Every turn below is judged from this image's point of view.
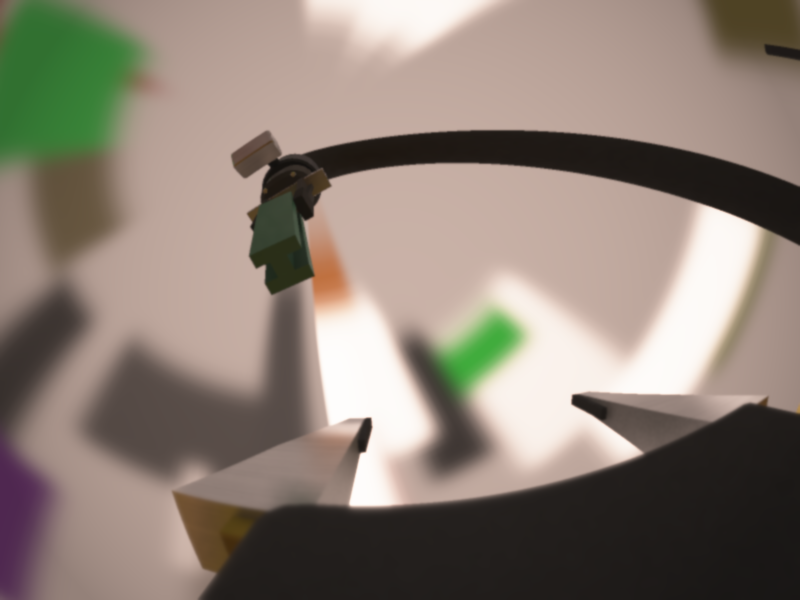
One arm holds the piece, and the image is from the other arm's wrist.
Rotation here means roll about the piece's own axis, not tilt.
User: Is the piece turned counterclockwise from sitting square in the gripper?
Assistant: No

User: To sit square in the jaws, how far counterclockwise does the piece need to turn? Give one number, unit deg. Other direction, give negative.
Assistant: 8
